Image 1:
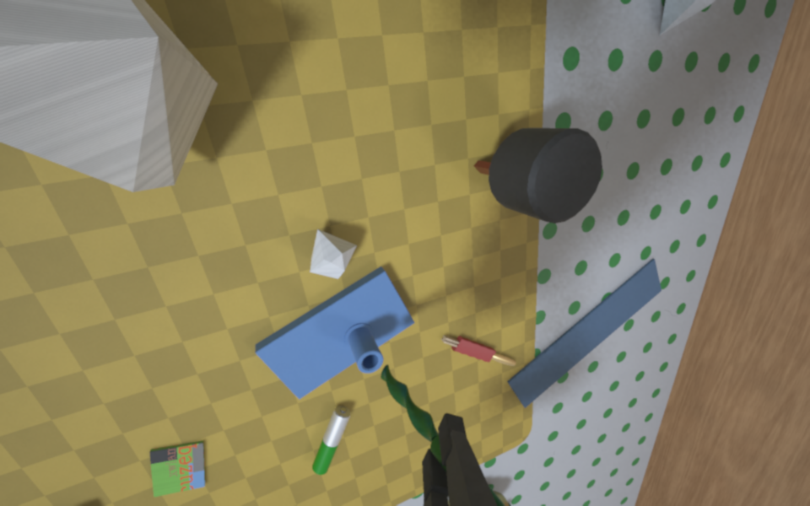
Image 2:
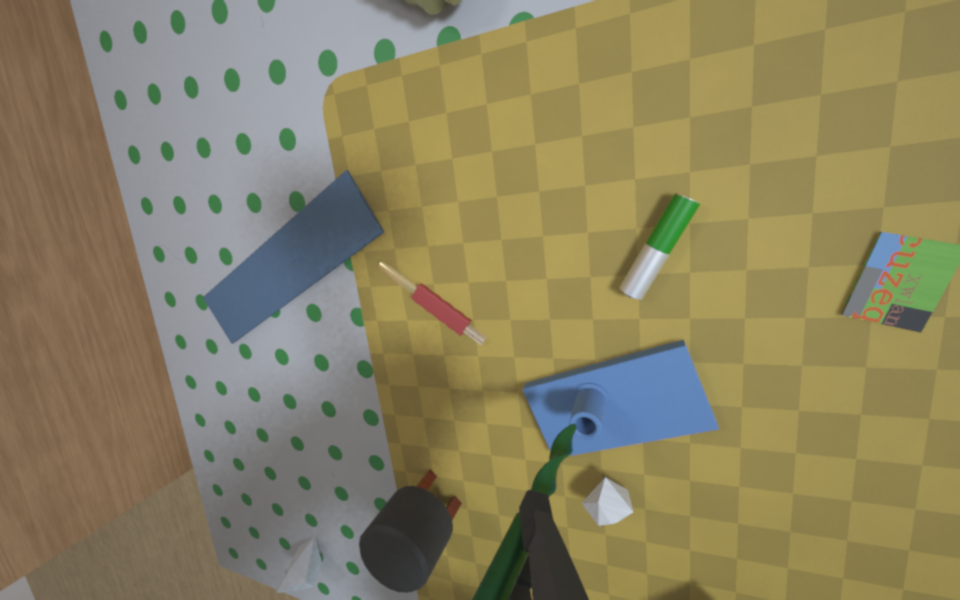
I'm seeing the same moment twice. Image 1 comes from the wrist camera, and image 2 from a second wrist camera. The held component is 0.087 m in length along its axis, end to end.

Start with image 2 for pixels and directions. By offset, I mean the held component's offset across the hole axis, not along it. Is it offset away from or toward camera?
Toward
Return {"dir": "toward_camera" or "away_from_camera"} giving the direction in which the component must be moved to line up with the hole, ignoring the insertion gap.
{"dir": "away_from_camera"}
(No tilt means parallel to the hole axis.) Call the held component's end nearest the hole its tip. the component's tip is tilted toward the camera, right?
yes
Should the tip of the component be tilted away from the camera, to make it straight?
Yes
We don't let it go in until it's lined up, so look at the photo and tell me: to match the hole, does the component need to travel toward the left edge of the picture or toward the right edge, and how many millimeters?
Toward the right edge, 5.2 mm
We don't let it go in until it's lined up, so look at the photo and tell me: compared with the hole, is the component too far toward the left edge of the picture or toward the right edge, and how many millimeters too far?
Toward the left edge, 5.2 mm
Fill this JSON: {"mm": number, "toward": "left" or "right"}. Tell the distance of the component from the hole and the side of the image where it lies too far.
{"mm": 5.2, "toward": "left"}
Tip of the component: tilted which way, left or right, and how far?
6° to the right
